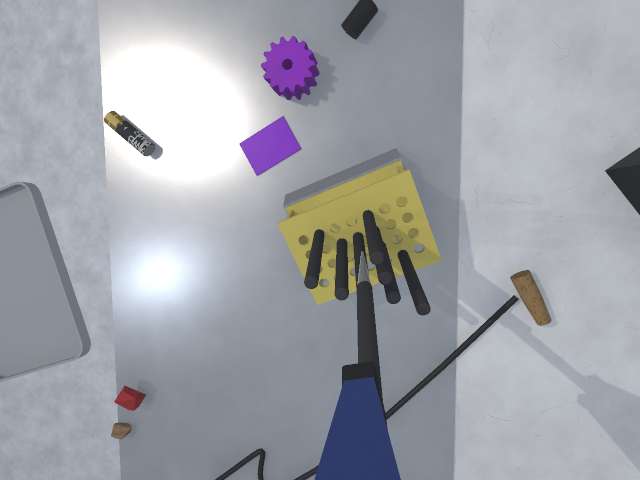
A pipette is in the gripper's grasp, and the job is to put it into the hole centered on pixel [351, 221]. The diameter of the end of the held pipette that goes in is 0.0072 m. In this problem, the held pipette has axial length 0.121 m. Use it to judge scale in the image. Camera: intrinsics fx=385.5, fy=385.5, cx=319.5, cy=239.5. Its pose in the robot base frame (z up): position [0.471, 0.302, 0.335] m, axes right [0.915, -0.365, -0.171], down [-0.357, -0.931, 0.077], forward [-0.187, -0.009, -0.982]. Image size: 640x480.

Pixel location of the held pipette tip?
[362, 252]
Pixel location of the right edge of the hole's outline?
[357, 220]
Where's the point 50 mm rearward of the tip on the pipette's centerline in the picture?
[364, 295]
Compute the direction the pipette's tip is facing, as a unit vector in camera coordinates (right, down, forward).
[0.08, -0.38, 0.92]
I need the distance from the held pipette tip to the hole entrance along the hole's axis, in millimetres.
49.8 mm
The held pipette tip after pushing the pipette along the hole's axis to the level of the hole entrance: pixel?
[359, 226]
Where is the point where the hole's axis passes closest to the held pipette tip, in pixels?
[353, 246]
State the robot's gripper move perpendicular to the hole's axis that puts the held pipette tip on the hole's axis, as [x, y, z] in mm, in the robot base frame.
[-3.7, 5.1, 1.6]
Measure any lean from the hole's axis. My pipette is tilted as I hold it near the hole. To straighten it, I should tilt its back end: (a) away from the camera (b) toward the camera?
b
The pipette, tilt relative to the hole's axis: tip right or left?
Right
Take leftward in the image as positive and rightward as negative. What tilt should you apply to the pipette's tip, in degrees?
1.5°
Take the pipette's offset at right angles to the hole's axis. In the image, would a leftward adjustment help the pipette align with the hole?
Yes
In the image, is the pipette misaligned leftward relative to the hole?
No
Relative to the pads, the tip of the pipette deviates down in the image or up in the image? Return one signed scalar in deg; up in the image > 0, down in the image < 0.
2.3
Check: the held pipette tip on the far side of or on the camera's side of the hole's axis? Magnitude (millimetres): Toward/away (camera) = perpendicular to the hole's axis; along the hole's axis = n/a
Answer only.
Far side, 4.1 mm
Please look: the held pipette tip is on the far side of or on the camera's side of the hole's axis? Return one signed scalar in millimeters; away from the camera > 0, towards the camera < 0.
4.1
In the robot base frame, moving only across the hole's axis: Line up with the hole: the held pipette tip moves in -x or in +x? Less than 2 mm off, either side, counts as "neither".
-x
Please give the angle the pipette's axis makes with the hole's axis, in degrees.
2.5 deg
